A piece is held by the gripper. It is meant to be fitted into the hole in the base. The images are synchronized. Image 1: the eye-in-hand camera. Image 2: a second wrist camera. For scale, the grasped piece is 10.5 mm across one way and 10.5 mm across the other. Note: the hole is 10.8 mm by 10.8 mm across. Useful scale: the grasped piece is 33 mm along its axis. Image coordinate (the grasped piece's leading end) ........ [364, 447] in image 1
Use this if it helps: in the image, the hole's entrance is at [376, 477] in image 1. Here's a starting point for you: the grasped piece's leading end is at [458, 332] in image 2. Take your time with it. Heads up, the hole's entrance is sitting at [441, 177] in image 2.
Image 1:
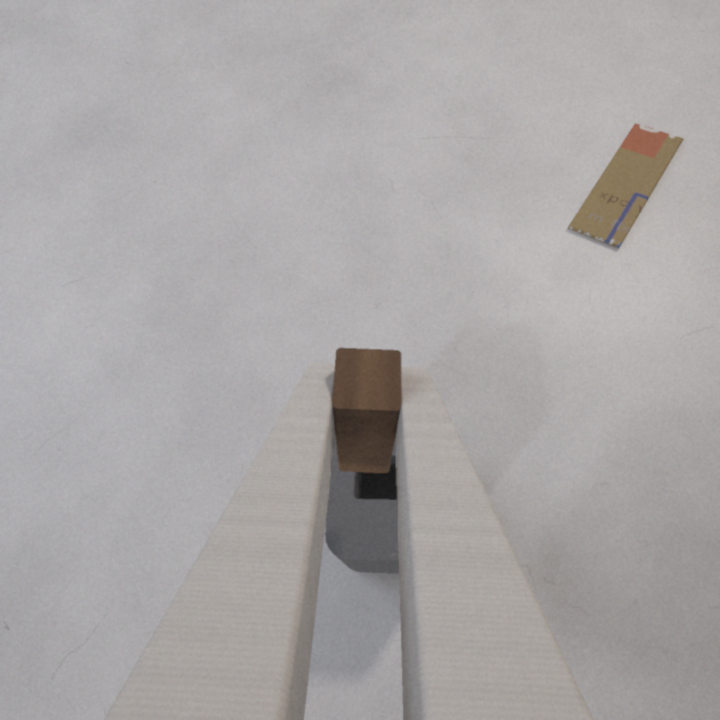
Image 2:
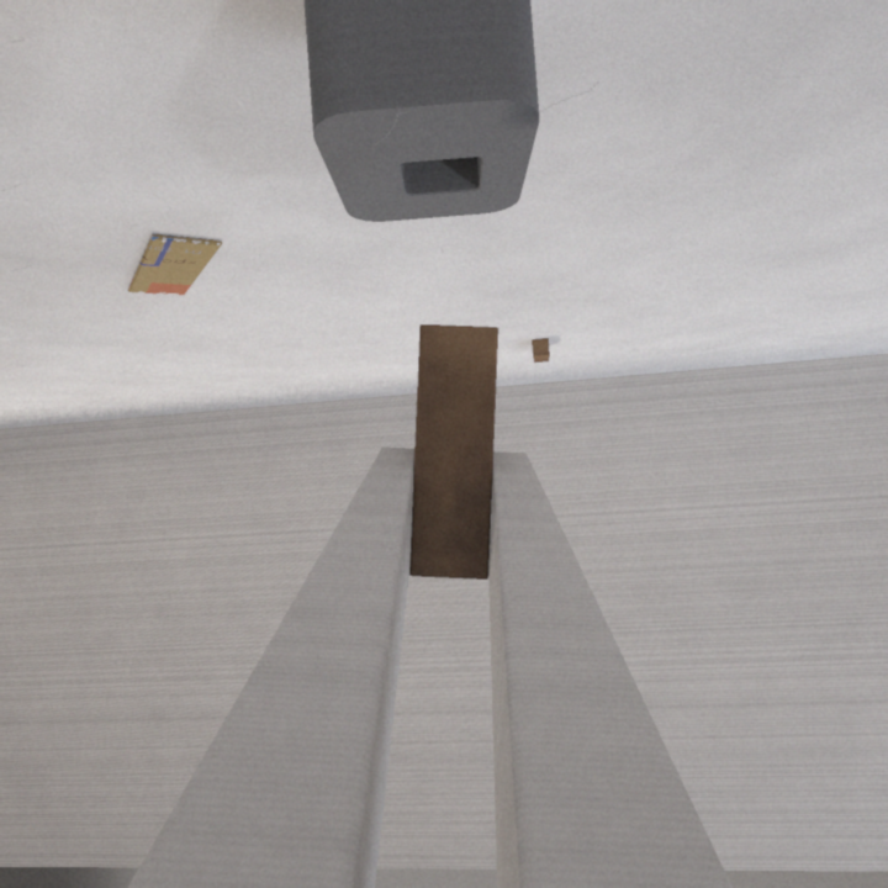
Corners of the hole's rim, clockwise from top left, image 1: [356, 455], [399, 455], [398, 499], [353, 498]
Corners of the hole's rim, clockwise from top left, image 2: [399, 163], [482, 156], [479, 190], [405, 195]
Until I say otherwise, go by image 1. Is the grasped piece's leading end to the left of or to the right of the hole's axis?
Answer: Left
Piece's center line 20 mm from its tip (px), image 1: [366, 410]
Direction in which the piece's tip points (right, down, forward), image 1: [-0.01, 0.47, 0.88]
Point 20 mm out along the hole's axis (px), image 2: [452, 320]
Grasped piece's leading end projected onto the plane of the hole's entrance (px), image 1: [373, 475]
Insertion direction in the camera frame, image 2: [-0.07, -1.00, 0.02]
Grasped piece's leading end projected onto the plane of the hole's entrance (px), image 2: [447, 178]
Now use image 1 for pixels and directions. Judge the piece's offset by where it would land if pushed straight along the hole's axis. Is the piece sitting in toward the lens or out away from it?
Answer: out
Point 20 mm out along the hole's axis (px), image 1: [369, 452]
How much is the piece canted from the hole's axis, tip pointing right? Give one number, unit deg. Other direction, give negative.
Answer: -6.5
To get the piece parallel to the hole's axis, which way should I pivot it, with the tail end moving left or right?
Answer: Left
